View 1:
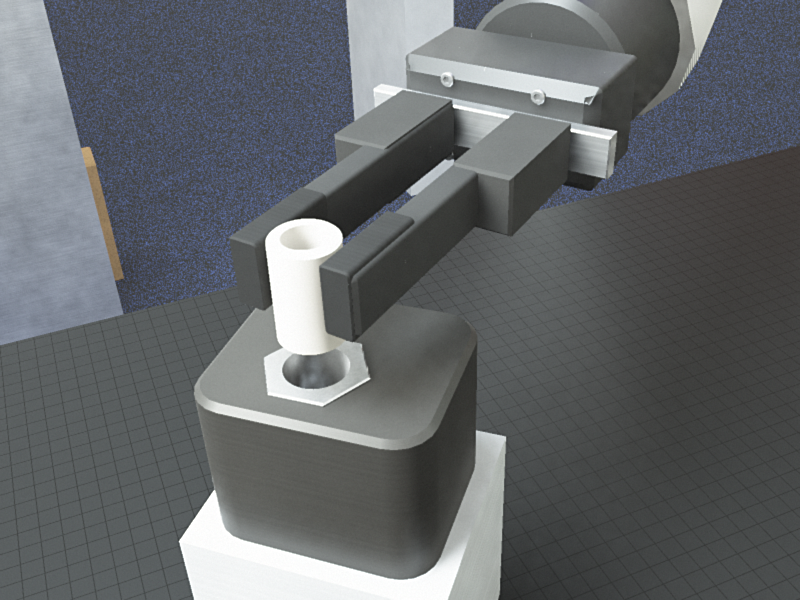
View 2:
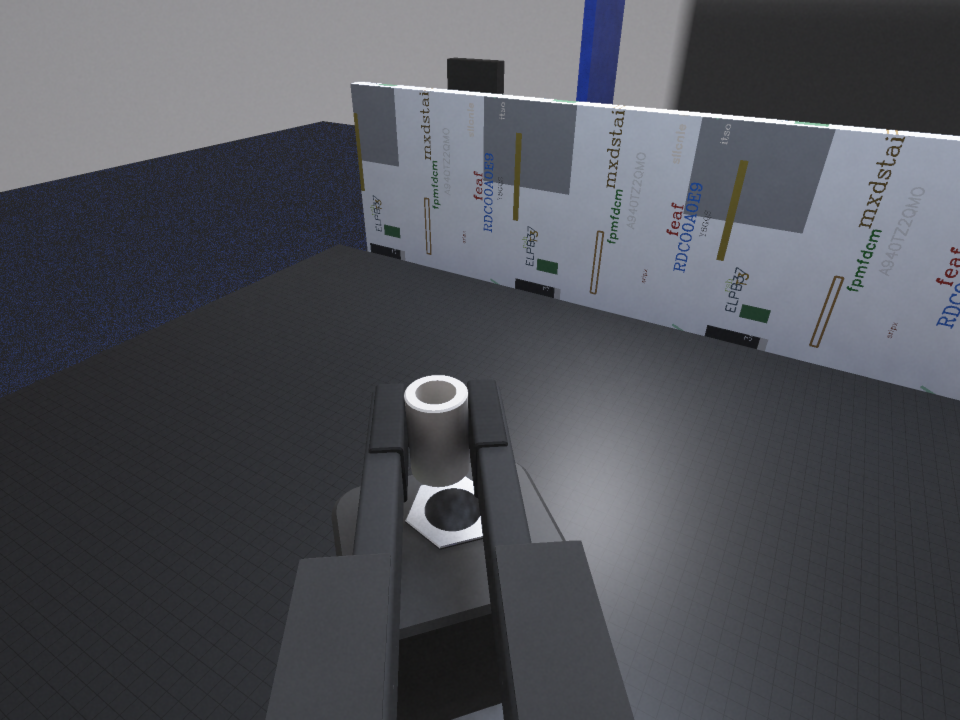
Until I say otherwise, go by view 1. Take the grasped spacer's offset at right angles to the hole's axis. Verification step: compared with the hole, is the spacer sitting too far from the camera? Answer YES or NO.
NO

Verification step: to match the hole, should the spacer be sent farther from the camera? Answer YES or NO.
YES

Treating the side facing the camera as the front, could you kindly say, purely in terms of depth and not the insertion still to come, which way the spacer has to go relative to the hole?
Toward the back
